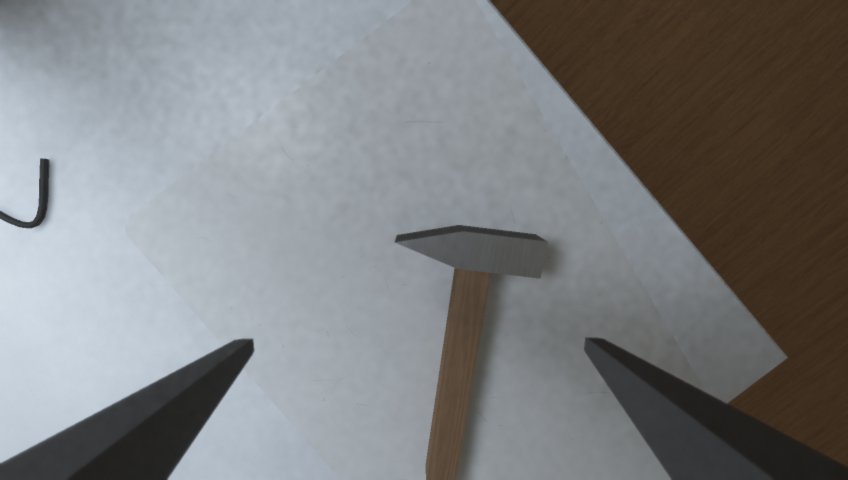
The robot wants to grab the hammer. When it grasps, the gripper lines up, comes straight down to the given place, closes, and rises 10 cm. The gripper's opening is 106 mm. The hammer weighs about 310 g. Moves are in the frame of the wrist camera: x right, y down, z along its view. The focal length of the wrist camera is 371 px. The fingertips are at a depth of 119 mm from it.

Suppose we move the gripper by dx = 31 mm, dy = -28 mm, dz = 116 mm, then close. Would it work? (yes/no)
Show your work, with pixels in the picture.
Open fingertips: (387, 248) and (554, 248)
Their height above the table: 3 mm
Way in: clear.
The fingers overlap it by 19 mm from their tips.
Width at the pads: 81 mm
Once gripped, the pads press on it about 20° from head-on.
Weight: about 310 g
Center of mass: (478, 263), 10 mm horizontally from the middle of where it's gripped
The pads can hold that.
Answer: yes
